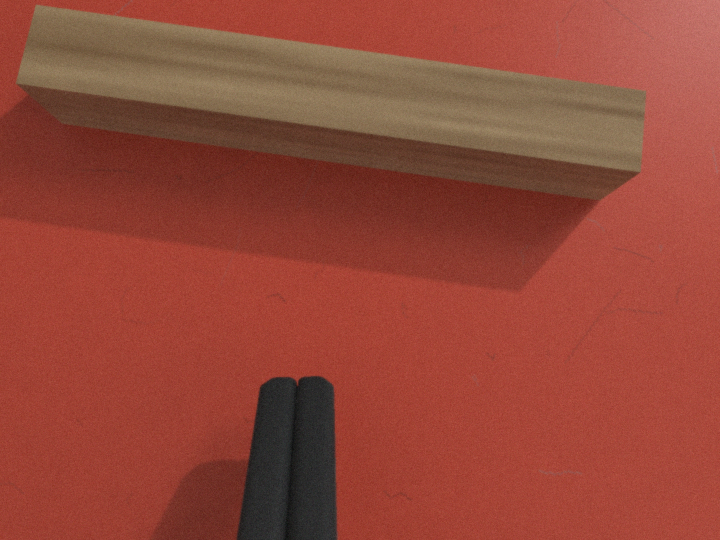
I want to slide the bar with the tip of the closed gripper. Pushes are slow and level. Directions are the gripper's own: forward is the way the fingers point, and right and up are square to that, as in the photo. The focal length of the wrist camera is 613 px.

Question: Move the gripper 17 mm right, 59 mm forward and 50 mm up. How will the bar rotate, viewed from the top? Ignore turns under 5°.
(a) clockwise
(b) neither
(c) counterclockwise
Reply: c

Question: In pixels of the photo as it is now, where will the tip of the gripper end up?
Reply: (375, 15)

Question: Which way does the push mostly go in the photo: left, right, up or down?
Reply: up

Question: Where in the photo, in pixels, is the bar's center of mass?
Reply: (334, 108)

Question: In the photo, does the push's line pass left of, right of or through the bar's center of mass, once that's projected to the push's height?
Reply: Right of it

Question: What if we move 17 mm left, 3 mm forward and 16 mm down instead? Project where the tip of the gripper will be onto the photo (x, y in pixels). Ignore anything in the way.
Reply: (222, 428)
